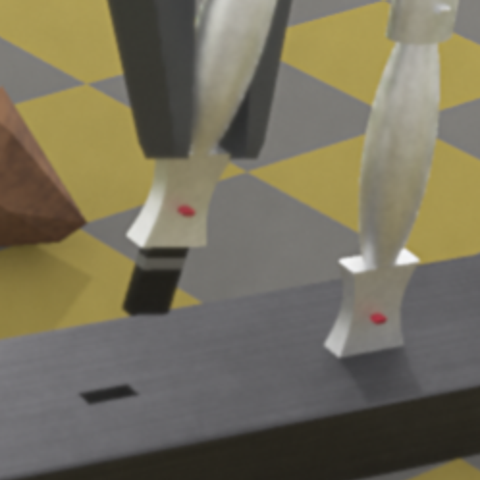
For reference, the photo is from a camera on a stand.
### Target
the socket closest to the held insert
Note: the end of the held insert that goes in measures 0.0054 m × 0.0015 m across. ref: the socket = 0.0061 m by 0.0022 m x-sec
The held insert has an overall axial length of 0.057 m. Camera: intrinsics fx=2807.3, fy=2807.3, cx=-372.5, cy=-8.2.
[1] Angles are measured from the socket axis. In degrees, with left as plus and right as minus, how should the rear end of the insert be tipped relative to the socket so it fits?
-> +8°

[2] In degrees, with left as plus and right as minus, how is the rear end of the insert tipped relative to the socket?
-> -8°

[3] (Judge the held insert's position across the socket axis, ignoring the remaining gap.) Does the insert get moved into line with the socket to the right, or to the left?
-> left

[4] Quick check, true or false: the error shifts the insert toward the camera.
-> False

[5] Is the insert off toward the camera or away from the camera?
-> away from the camera

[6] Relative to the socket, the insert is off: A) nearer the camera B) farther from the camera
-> B

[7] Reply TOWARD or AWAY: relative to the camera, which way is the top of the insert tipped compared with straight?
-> AWAY
